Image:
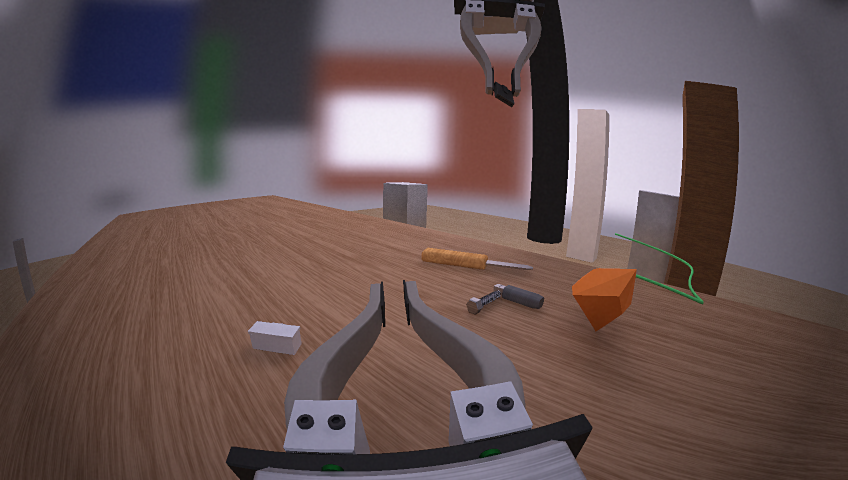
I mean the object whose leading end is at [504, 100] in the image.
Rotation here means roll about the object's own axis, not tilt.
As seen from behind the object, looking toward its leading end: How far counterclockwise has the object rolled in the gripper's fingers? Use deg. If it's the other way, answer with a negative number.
30
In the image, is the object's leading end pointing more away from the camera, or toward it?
Toward
